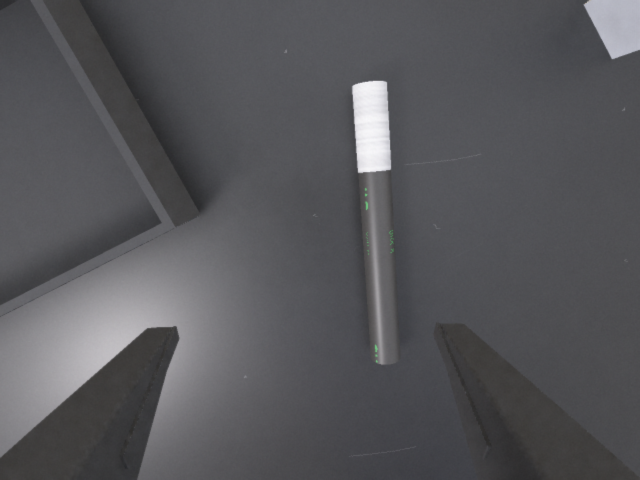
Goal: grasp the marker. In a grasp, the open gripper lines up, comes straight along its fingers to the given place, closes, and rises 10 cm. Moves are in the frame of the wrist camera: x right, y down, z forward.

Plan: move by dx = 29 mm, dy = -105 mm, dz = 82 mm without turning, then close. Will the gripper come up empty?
Yes
